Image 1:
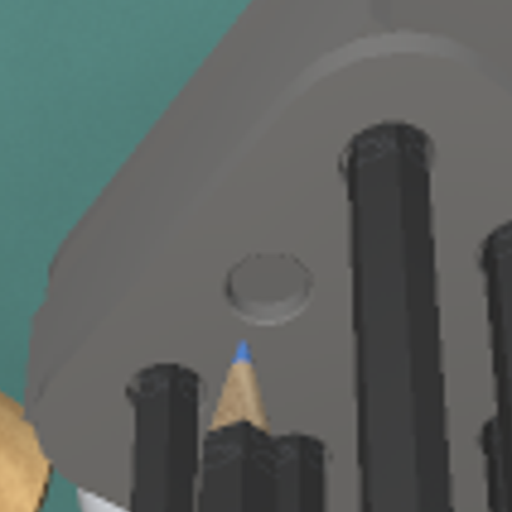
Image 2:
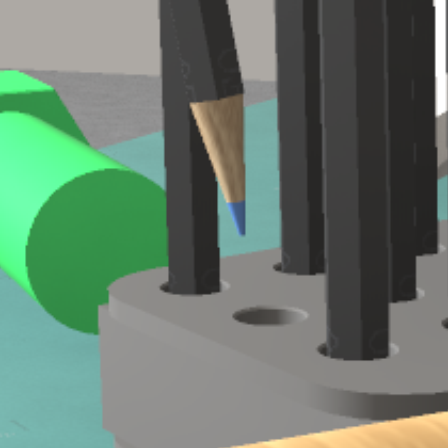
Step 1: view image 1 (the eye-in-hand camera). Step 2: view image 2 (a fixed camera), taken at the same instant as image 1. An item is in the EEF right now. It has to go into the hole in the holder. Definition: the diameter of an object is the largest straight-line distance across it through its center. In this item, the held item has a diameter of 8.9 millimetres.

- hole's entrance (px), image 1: (268, 289)
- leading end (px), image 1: (243, 345)
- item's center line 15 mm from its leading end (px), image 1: (240, 425)
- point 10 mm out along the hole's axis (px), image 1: (268, 350)
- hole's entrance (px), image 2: (270, 315)
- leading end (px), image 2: (242, 235)
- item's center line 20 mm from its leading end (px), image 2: (215, 95)
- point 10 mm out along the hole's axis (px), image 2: (268, 246)
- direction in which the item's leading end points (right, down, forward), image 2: [0.19, 0.98, 0.08]
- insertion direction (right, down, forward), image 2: [0.04, 0.99, 0.13]
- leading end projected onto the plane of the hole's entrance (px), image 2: (245, 319)
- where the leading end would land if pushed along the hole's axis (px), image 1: (243, 271)
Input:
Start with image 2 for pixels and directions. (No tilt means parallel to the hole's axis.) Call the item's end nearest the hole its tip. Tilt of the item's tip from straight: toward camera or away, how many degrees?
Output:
Toward, 2°
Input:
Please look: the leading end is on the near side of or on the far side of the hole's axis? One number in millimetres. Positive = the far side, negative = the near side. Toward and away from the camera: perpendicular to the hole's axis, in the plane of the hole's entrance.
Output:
-1.8
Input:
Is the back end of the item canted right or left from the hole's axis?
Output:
left
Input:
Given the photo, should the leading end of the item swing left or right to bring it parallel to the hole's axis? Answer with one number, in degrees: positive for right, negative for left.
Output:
-9
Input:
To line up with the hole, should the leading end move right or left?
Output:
right
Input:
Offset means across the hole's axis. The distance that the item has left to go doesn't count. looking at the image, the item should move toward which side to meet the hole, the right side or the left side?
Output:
the right side
